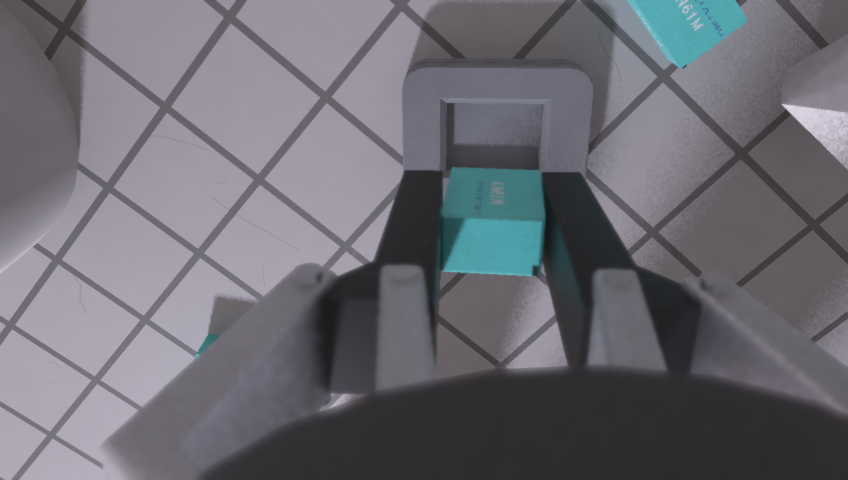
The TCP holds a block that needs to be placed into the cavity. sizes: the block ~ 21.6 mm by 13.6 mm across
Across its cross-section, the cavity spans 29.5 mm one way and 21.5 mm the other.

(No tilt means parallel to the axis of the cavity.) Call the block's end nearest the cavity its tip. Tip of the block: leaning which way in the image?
Right

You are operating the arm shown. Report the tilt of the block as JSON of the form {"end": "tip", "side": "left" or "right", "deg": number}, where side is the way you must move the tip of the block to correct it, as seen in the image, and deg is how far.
{"end": "tip", "side": "left", "deg": 4}

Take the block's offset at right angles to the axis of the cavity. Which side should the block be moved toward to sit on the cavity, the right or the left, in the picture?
right

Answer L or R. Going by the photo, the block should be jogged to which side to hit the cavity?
R
